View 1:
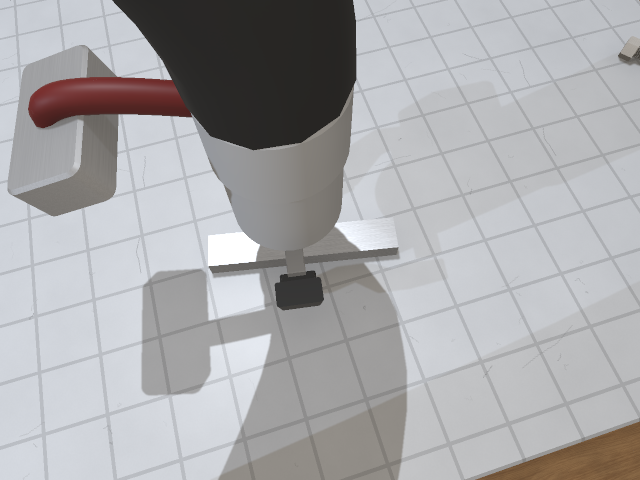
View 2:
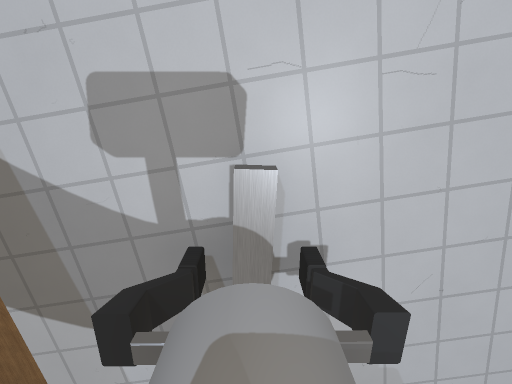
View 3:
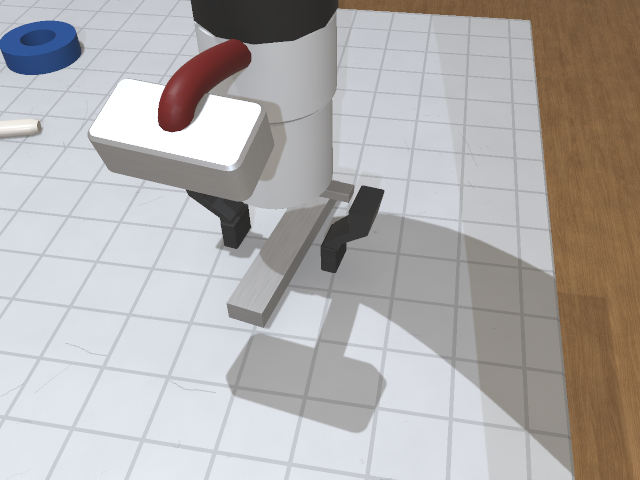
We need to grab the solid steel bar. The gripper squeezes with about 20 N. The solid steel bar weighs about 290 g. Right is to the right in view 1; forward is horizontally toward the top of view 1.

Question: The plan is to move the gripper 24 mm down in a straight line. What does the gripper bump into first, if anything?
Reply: The table
